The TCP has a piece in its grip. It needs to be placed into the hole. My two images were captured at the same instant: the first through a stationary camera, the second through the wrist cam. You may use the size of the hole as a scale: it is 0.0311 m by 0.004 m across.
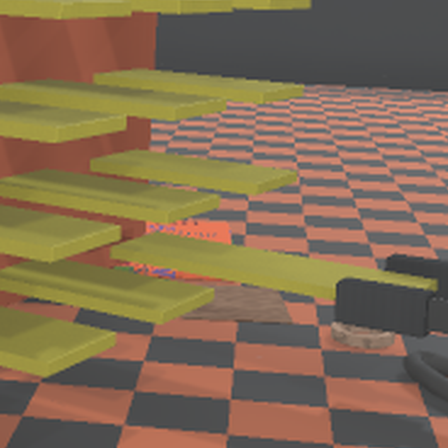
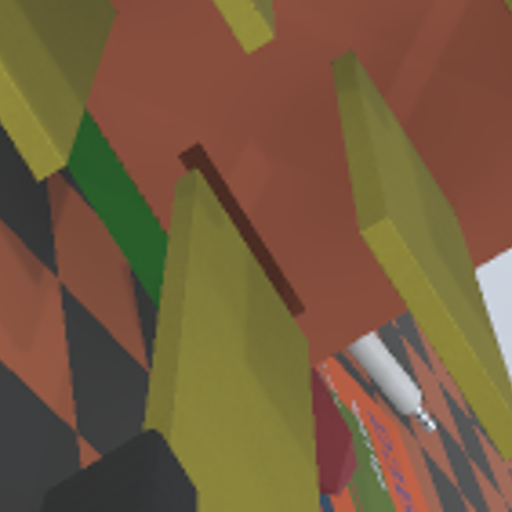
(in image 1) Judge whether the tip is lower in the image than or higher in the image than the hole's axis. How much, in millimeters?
0 mm
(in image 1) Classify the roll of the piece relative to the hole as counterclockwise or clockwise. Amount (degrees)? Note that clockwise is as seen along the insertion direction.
0°
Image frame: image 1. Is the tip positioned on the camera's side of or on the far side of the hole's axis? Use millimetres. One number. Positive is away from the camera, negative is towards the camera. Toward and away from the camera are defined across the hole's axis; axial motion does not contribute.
0
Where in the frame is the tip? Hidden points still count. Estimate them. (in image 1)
[133, 244]
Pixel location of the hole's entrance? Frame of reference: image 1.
[110, 240]
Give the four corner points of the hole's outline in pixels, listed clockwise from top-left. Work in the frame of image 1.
[86, 242], [134, 227], [133, 238], [85, 254]
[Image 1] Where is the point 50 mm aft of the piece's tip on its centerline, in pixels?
[271, 269]
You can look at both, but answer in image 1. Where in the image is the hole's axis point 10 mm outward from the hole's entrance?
[136, 244]
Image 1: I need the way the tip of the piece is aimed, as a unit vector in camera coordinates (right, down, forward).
[-0.85, -0.15, 0.51]
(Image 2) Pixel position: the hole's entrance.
[241, 232]
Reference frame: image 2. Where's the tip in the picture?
[242, 259]
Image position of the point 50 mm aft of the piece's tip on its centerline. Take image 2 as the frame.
[238, 468]
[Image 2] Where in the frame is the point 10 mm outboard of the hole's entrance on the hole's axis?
[241, 263]
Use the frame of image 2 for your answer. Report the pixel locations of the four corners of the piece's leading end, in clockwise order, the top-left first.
[176, 179], [197, 166], [307, 340], [286, 352]
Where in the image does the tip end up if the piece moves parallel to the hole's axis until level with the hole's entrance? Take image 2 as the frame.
[242, 232]
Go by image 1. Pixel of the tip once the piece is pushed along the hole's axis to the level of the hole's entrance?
[110, 239]
